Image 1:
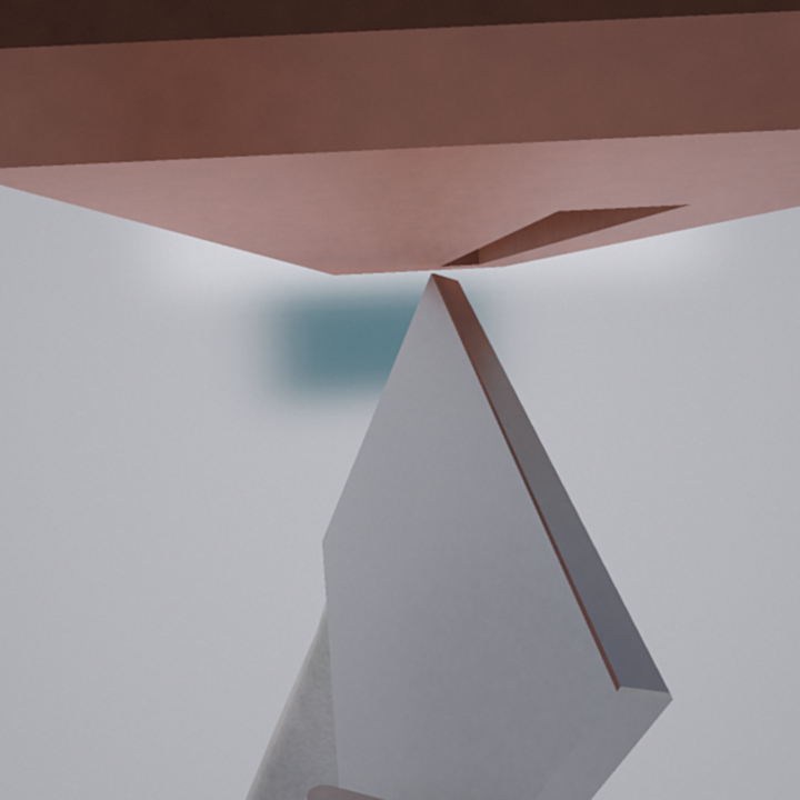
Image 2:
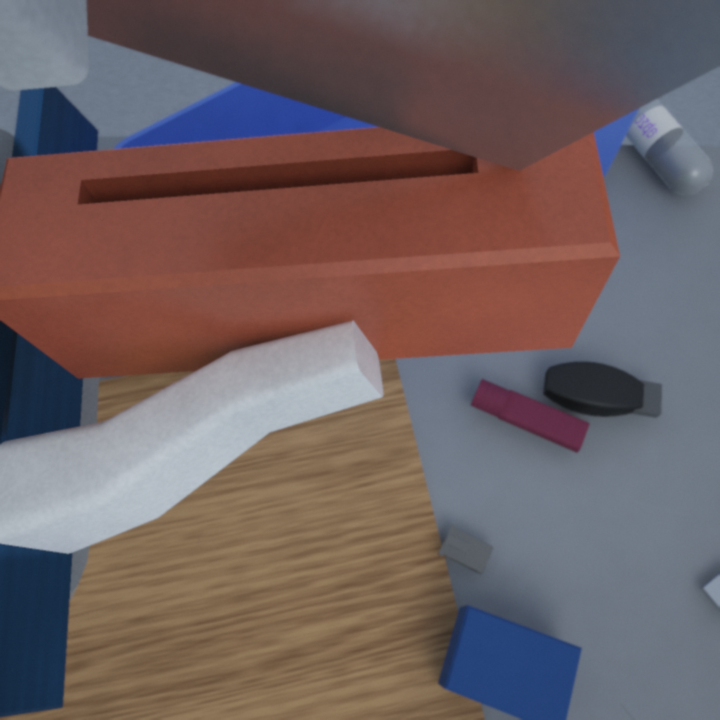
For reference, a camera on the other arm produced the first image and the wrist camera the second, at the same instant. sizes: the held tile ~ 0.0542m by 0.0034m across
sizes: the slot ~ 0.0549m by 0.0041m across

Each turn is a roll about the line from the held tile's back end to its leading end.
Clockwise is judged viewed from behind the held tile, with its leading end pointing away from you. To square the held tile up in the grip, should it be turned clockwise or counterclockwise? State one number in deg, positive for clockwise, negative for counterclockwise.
-15.1
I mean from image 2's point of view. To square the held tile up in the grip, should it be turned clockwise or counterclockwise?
Counterclockwise
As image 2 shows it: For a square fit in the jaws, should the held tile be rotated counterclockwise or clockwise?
Counterclockwise
